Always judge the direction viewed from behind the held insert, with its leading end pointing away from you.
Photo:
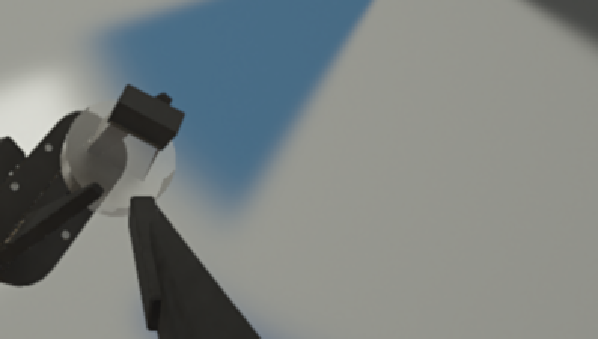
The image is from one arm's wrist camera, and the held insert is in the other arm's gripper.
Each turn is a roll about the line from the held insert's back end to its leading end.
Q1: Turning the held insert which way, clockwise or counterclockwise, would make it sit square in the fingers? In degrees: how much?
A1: Counterclockwise, 11°
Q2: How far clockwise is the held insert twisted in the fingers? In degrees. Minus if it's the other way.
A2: 11
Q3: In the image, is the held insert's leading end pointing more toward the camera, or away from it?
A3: Toward
